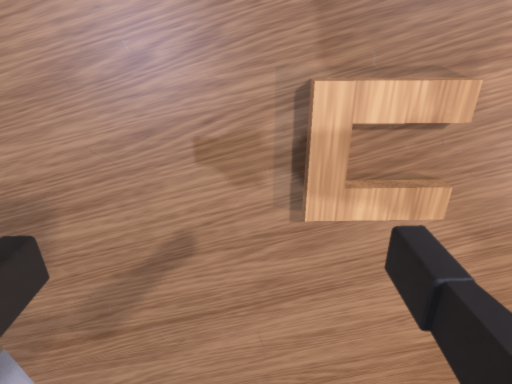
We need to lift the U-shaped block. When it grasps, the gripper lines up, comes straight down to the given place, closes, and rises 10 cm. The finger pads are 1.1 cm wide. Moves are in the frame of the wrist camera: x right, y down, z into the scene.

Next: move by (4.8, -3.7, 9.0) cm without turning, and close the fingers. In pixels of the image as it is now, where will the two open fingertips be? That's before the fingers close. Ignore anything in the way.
(242, 155) and (408, 151)

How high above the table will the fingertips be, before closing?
0.7 cm

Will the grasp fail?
No.
